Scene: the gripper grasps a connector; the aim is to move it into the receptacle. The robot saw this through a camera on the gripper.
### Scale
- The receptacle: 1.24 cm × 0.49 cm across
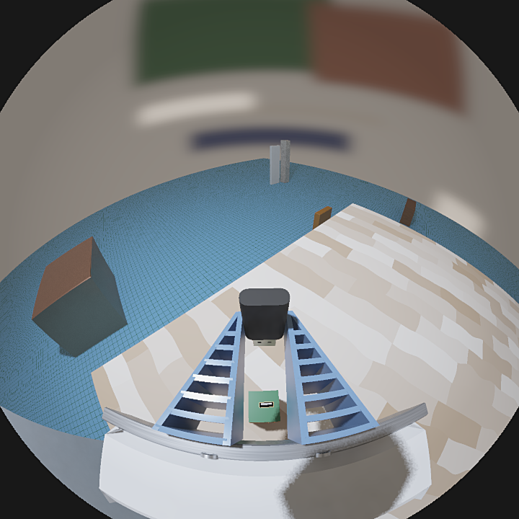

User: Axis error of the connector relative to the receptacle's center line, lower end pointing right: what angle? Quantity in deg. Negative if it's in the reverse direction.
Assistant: 0
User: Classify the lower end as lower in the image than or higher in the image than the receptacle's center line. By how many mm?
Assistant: Higher, 26.3 mm
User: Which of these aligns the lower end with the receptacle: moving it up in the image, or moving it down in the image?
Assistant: Down
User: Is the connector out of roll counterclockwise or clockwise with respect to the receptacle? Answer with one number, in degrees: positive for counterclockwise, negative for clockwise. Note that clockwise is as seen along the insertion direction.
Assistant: -2
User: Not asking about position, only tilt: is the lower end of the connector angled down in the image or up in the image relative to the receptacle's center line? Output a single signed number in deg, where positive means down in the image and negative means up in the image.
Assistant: -2
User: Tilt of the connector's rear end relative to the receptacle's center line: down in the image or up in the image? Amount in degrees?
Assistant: Down, 2°
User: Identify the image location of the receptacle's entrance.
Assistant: [266, 404]
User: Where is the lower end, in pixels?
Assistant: [264, 342]
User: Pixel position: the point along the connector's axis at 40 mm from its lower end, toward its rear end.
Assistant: [264, 300]
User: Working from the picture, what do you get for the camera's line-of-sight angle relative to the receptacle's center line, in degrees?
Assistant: 6°
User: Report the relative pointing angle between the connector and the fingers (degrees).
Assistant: 87°
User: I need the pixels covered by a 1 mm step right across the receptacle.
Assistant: 1.1
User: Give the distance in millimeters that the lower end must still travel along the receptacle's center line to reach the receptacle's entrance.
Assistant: Can't tell exactly from nearly end-on: probably 83 to 102 mm. A side view would settle it.
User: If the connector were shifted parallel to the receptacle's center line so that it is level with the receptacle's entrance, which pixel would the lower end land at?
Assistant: [264, 378]
